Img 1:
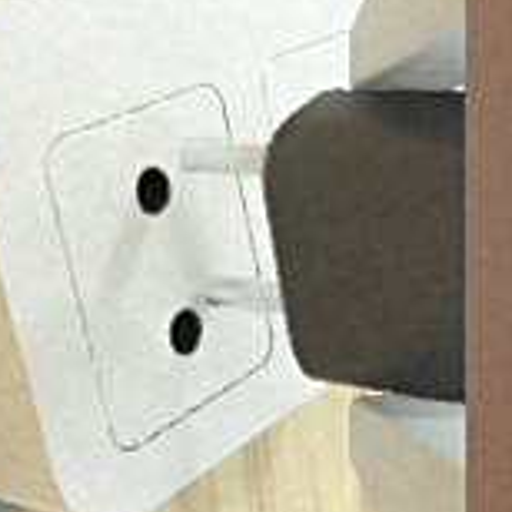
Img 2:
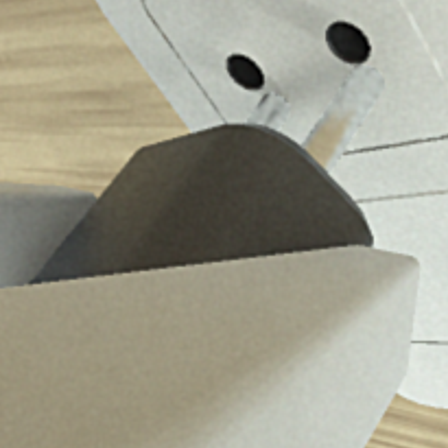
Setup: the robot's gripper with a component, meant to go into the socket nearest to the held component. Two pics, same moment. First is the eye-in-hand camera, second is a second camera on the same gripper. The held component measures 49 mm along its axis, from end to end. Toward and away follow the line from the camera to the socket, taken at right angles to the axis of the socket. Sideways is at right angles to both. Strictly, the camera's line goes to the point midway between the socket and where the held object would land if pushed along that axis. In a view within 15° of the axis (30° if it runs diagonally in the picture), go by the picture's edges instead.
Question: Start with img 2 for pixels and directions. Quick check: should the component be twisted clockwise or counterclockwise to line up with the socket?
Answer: clockwise
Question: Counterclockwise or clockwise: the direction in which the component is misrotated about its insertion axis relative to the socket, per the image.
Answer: counterclockwise
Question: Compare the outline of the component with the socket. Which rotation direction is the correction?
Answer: Clockwise
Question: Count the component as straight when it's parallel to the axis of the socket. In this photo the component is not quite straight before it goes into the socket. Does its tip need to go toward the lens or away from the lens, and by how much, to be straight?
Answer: Away from the lens, 9°
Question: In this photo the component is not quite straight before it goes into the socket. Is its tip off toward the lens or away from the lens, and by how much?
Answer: Toward the lens, 9°
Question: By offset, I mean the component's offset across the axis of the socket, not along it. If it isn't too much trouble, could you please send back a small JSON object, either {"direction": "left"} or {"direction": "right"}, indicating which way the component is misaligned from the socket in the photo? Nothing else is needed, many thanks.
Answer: {"direction": "right"}
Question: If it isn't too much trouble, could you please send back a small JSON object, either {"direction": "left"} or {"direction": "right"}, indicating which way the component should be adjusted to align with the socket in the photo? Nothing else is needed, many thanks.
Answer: {"direction": "left"}
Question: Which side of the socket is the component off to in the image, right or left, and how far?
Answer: Right, 5.3 mm
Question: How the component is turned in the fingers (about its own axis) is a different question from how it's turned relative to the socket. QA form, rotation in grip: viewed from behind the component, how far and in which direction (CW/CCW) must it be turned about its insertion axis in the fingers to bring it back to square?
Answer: 26° CW
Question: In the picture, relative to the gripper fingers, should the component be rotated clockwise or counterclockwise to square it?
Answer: It should be rotated clockwise.
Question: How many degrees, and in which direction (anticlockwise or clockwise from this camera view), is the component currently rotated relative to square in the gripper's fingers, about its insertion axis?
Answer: 26°, anticlockwise
